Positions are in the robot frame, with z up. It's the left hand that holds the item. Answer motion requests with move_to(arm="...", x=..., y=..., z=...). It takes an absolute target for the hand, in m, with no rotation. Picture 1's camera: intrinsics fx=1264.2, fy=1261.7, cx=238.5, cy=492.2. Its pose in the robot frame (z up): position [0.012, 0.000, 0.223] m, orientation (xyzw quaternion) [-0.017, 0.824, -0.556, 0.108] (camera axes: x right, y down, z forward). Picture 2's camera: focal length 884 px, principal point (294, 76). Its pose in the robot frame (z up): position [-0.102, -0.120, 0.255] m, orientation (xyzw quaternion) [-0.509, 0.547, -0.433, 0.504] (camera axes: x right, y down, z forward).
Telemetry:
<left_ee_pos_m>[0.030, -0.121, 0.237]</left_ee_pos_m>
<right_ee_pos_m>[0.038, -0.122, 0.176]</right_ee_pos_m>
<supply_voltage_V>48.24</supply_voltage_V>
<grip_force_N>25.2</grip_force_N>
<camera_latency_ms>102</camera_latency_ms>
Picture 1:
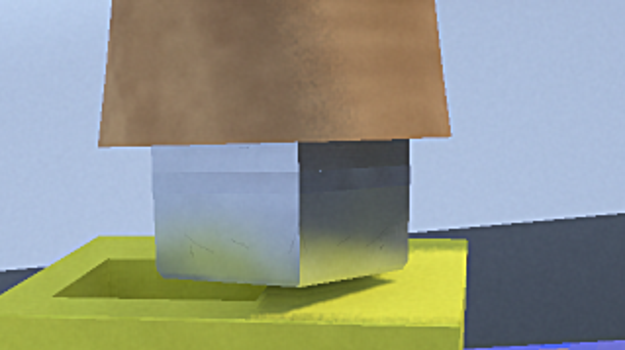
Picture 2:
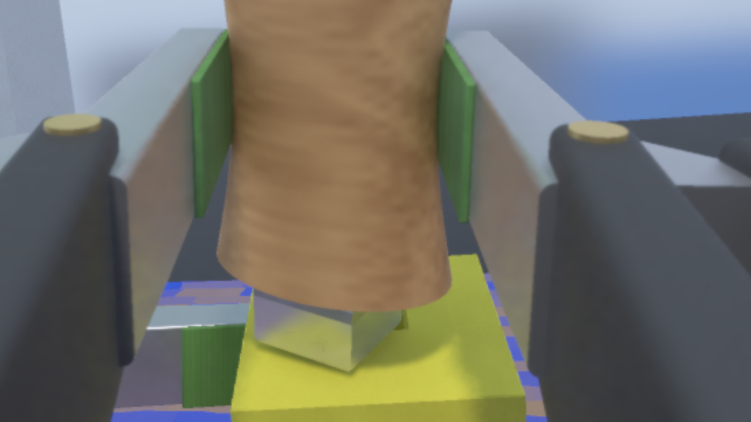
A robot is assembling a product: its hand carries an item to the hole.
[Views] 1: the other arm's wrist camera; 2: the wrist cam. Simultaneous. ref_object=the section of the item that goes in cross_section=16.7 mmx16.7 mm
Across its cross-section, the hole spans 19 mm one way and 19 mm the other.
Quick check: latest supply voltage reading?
48.24 V
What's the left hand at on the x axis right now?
0.030 m
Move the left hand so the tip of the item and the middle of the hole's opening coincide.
move_to(arm="left", x=0.041, y=-0.124, z=0.237)
